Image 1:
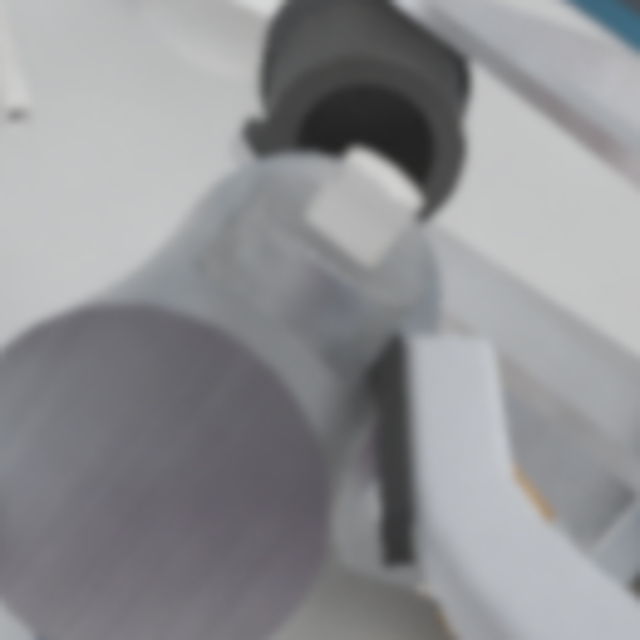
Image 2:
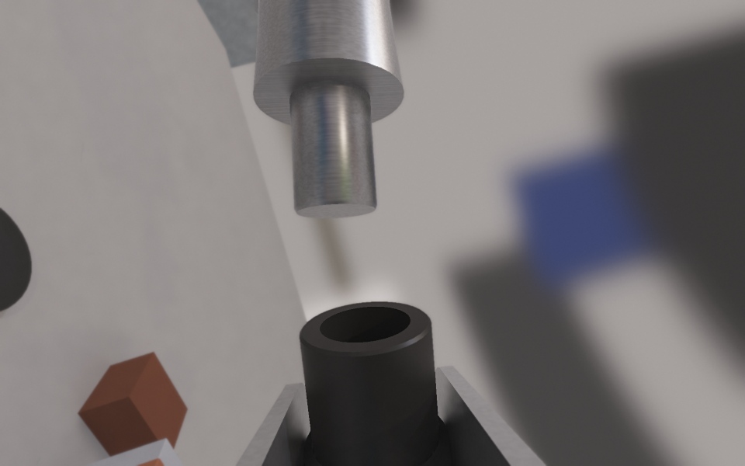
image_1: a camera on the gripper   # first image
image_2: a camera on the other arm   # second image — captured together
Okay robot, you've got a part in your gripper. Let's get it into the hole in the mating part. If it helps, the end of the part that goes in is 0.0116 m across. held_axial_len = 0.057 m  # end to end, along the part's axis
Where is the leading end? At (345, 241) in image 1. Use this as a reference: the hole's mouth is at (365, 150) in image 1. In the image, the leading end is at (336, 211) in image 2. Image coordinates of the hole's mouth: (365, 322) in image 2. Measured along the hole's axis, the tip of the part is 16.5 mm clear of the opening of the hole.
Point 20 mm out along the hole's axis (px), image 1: (365, 238)
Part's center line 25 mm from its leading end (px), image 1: (276, 324)
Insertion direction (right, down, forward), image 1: [-0.01, -0.38, 0.93]
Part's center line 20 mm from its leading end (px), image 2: (329, 77)
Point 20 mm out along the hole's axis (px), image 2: (351, 185)
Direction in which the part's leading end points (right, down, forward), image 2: [0.06, 0.99, -0.11]
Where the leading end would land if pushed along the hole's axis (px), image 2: (347, 323)
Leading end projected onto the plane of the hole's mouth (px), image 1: (347, 168)
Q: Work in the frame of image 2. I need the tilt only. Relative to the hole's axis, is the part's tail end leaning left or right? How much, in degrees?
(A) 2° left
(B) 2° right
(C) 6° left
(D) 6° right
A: B
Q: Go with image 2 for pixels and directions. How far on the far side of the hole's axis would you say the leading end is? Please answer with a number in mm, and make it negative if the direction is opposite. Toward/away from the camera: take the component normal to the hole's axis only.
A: 0.4
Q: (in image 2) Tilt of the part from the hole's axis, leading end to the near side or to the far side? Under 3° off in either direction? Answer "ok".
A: Near side
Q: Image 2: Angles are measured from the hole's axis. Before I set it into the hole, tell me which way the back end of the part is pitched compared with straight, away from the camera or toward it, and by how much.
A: Away from the camera by 15°
